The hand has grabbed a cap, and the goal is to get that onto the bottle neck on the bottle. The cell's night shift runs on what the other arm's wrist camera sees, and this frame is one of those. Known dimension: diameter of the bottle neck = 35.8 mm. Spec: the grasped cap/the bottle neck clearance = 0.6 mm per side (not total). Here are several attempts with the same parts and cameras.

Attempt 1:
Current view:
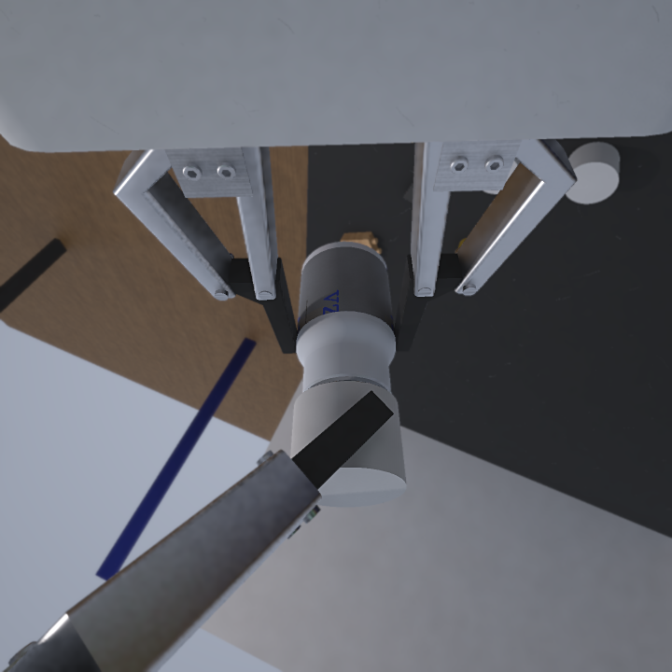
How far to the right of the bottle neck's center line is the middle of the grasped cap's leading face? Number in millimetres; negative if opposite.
-0.5
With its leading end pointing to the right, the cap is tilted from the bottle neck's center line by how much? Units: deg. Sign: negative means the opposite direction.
0
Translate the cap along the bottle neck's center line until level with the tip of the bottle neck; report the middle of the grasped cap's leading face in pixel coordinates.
(345, 399)
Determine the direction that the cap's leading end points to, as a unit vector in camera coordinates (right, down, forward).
[-0.01, -0.77, 0.64]

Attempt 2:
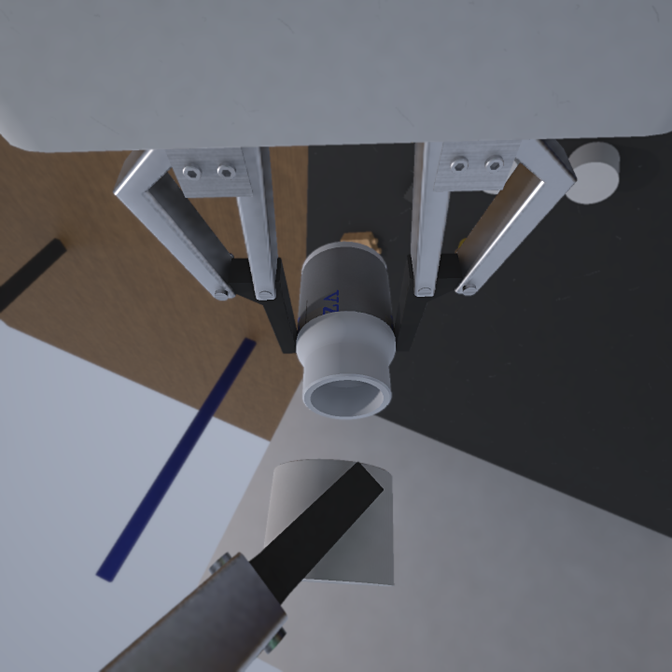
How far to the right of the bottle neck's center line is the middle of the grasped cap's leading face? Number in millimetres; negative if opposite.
-5.3
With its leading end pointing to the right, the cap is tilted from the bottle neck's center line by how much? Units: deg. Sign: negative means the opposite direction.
3
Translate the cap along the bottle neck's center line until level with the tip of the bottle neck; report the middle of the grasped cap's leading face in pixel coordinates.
(333, 395)
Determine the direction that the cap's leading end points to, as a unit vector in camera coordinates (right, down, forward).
[0.06, -0.84, 0.54]

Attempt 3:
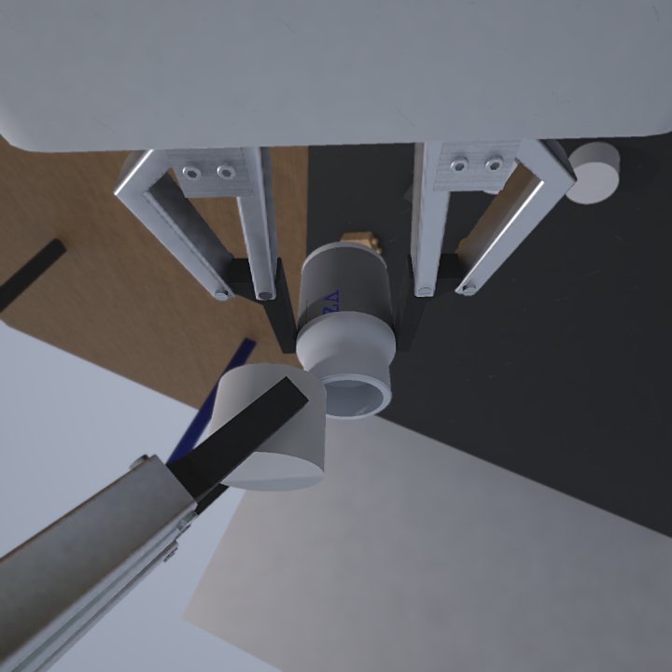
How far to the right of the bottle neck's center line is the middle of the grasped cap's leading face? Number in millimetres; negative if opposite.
-28.8
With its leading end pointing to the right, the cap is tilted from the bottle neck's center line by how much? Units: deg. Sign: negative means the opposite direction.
1
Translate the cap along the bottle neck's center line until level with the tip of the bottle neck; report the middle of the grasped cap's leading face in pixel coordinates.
(273, 388)
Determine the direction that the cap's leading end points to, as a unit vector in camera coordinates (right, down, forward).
[0.01, -0.79, 0.61]

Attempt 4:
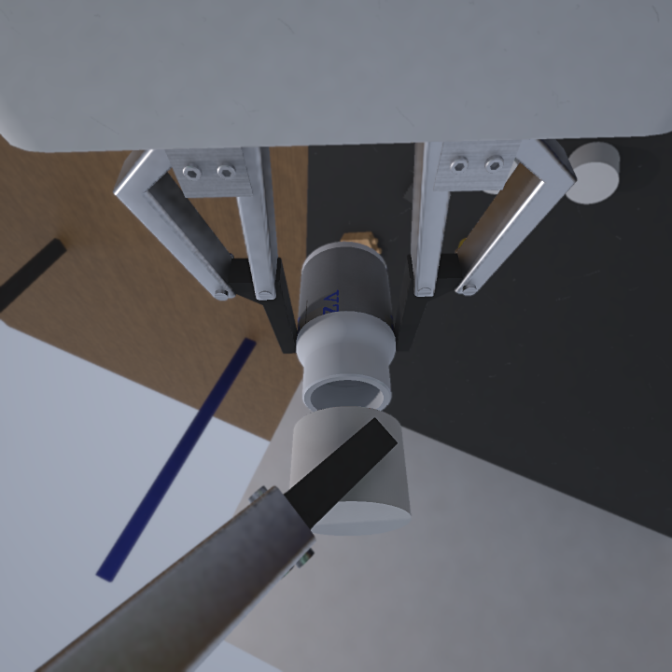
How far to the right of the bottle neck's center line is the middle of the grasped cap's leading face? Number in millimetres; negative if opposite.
0.0
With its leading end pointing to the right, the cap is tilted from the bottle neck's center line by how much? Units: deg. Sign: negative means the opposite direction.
0
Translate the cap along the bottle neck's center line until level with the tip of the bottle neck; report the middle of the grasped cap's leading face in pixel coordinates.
(346, 399)
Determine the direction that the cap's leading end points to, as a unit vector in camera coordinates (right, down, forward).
[0.00, -0.77, 0.64]

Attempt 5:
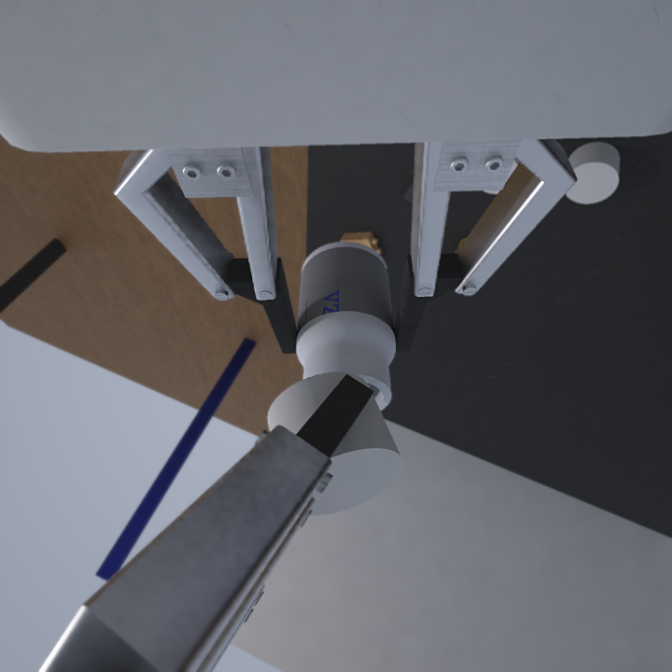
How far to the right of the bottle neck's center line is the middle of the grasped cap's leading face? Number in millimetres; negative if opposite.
-10.3
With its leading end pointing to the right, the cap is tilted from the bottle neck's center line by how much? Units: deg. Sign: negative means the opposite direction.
-17
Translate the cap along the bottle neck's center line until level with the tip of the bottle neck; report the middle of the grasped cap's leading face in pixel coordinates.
(320, 393)
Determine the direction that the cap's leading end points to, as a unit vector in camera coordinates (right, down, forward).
[-0.29, -0.66, 0.69]
